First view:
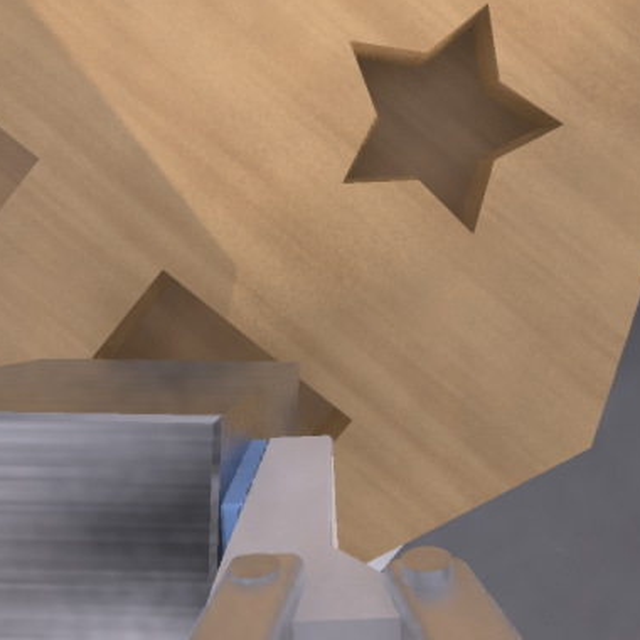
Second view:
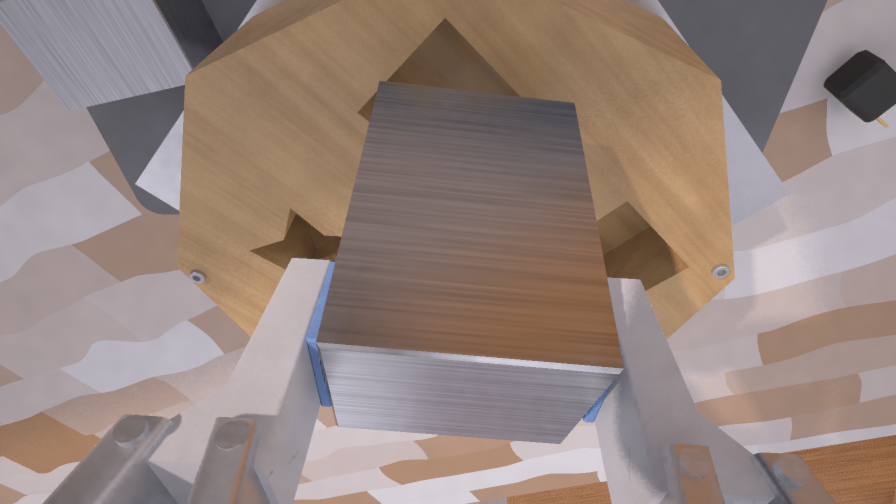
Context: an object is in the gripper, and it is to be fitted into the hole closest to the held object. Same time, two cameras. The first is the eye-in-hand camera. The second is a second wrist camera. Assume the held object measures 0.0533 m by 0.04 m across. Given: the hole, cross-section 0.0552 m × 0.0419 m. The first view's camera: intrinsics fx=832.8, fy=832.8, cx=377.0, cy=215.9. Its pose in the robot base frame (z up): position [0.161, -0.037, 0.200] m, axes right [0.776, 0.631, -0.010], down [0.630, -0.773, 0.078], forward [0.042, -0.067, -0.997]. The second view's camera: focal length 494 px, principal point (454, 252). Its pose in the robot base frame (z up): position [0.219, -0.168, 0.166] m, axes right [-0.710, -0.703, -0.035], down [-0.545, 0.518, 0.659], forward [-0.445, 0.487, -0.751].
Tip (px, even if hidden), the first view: (168, 457)
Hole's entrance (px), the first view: (201, 414)
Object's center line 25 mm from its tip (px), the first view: (131, 484)
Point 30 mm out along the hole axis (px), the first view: (167, 463)
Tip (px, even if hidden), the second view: (468, 147)
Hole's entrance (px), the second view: (460, 126)
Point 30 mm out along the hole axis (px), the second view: (458, 175)
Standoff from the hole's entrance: 18.9 mm
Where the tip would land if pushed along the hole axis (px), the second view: (469, 119)
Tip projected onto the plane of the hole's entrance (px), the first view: (190, 427)
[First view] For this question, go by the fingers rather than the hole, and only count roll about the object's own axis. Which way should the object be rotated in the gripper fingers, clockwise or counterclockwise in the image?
Counterclockwise
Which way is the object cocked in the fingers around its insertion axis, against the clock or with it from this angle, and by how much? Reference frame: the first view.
With the clock, 3°
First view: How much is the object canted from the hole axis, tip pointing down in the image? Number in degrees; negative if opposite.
+10
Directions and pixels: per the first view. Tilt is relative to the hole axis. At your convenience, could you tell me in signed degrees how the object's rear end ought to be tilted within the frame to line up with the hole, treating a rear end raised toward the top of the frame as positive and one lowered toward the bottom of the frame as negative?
-10°
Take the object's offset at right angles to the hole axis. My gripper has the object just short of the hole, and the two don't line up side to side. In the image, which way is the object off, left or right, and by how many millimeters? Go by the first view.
Left, 2.6 mm
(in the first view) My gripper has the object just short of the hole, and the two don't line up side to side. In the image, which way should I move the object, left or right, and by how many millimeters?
Right, 2.6 mm
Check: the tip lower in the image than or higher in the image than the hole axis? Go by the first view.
Lower
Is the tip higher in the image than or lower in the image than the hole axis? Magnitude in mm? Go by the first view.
2.9 mm lower
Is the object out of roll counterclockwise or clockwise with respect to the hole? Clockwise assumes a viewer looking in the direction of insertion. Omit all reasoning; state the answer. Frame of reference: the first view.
Counterclockwise
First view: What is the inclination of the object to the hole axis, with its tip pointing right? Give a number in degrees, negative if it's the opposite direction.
+1
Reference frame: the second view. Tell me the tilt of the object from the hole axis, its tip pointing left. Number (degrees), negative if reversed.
0
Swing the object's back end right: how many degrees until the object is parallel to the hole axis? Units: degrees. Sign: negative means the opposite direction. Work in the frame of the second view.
0
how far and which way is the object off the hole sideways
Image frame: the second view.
2.8 mm right
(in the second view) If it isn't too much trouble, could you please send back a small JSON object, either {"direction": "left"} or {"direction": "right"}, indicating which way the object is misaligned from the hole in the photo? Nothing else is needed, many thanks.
{"direction": "right"}
